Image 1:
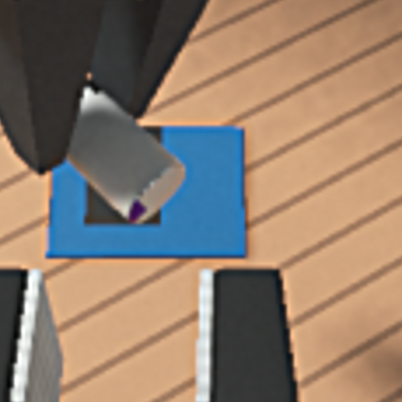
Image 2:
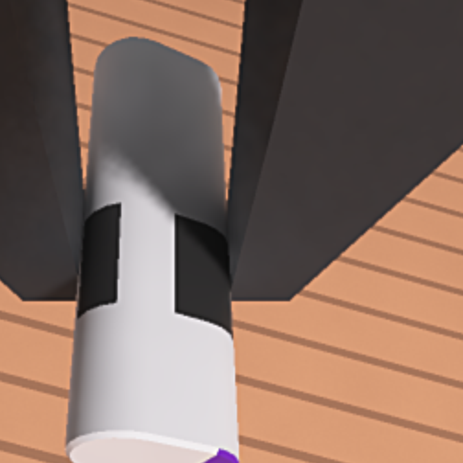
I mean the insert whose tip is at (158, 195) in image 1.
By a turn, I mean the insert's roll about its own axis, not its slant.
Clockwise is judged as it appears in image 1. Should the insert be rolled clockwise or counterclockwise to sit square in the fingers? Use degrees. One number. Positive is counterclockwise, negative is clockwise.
-27
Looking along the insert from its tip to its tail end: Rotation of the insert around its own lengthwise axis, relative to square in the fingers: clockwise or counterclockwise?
counterclockwise
